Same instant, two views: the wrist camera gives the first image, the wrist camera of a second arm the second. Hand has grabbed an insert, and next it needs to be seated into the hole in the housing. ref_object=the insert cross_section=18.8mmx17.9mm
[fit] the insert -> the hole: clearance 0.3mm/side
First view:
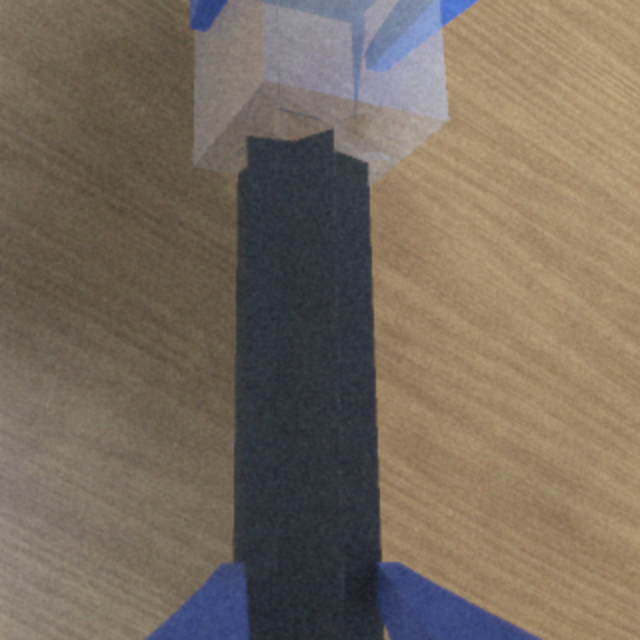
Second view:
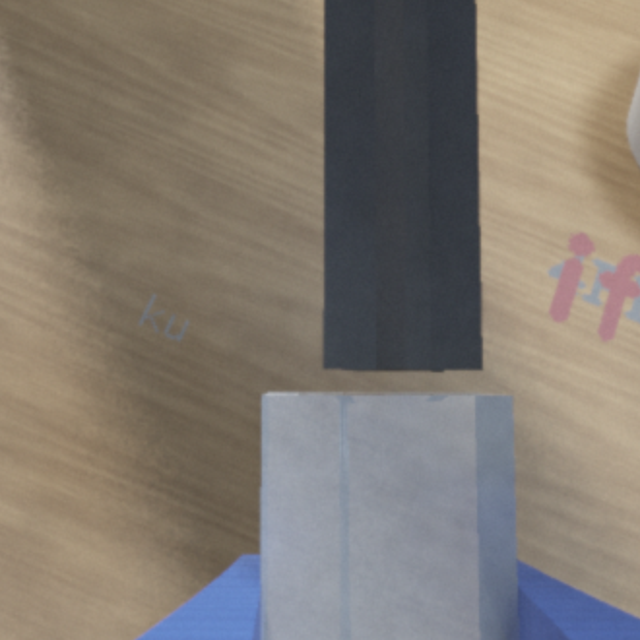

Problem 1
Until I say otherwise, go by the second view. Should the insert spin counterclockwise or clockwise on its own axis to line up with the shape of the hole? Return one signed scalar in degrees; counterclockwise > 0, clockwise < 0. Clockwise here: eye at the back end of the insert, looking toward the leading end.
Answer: -16
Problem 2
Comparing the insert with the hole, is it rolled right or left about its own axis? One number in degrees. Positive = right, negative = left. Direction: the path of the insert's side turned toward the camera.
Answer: 16
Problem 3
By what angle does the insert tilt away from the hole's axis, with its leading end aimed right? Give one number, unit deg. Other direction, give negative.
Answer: 0
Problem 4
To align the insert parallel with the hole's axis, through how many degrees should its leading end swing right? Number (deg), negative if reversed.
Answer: 0
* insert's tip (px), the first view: x=299, y=158
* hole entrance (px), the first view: x=316, y=144
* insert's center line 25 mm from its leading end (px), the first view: x=300, y=329
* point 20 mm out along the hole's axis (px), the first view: x=319, y=276
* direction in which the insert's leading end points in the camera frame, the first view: [0.00, -0.94, 0.35]
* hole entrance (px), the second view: x=378, y=394
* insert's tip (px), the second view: x=401, y=370
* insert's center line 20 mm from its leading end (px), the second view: x=400, y=207
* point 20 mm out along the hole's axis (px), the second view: x=376, y=230
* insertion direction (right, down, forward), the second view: [0.00, 0.99, -0.12]
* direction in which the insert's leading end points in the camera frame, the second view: [-0.01, 0.99, -0.13]
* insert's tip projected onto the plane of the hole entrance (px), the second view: x=401, y=394
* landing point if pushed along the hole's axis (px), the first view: x=298, y=140
